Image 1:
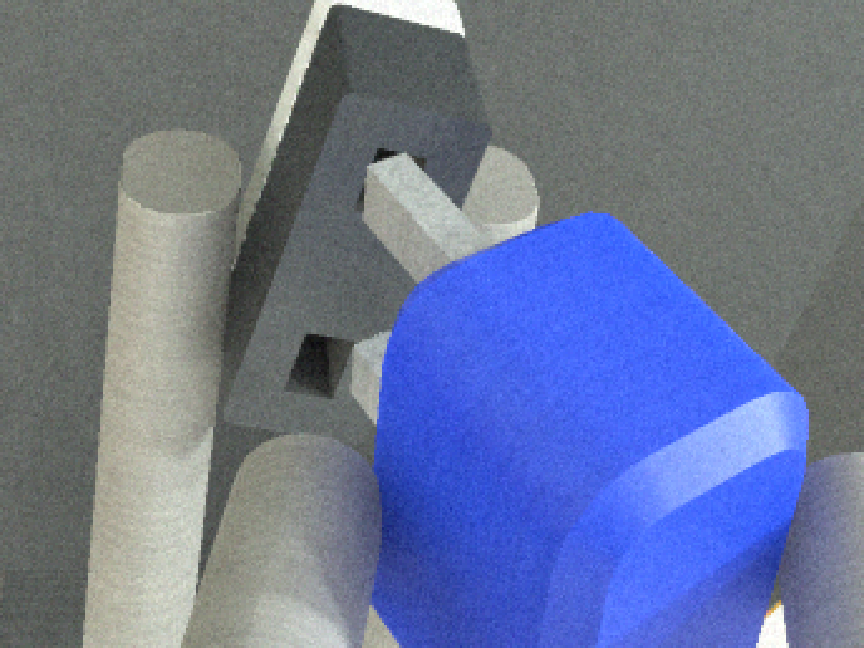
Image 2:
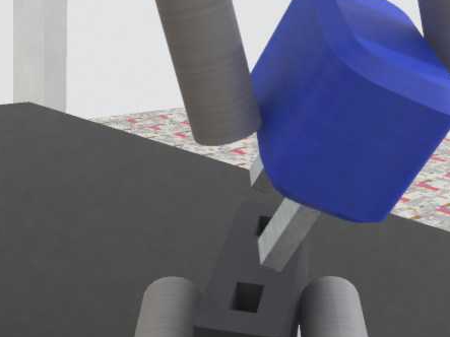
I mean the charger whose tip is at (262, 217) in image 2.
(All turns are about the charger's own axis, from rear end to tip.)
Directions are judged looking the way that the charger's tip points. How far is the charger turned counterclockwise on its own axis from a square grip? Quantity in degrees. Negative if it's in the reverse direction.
-7

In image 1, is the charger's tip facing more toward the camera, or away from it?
Away
